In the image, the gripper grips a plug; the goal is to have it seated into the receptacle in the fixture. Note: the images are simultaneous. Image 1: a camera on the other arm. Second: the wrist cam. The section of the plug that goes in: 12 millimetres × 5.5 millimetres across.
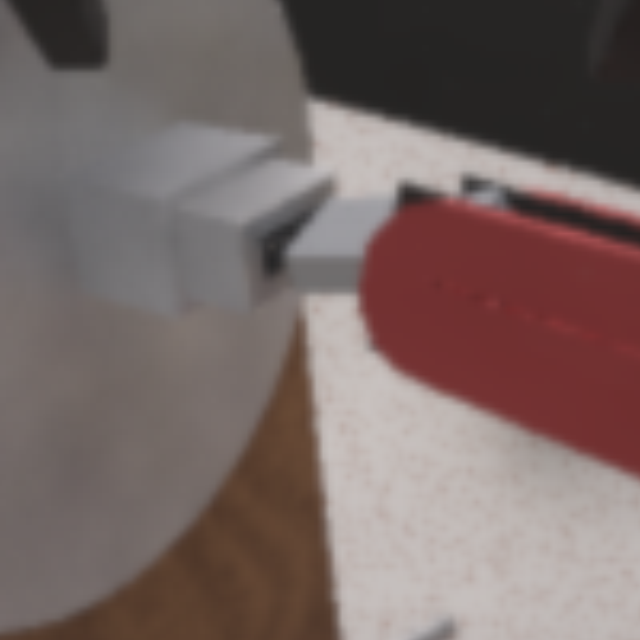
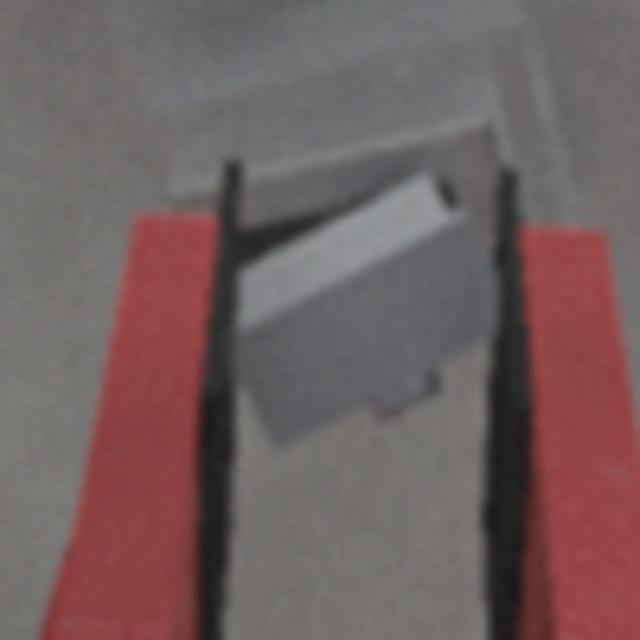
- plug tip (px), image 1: x=312, y=245
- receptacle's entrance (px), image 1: x=295, y=241
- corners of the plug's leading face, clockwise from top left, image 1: x=327, y=197, x=342, y=235, x=296, y=294, x=280, y=255
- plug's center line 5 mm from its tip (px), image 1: x=347, y=244
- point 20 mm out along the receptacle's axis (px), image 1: x=433, y=272
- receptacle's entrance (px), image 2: x=353, y=254
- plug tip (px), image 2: x=351, y=269
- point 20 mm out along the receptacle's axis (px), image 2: x=338, y=375
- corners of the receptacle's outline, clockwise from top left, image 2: x=232, y=230, x=449, y=180, x=474, y=277, x=259, y=326
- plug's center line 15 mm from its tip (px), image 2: x=363, y=308
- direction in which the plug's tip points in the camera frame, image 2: [0.03, -0.10, 0.99]
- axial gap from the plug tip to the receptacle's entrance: 2.6 mm
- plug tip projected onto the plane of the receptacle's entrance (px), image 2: x=353, y=254
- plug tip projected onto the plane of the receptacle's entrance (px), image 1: x=295, y=241
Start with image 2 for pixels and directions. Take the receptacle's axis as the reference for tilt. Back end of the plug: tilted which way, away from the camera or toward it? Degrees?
Toward the camera, 11°
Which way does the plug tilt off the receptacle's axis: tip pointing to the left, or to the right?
left
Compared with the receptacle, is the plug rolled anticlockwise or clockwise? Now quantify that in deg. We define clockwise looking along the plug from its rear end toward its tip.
13° anticlockwise
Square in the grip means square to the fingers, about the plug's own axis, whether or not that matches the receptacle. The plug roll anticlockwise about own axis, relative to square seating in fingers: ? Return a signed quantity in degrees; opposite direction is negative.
30
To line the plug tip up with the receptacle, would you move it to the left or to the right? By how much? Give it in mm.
0.0 mm
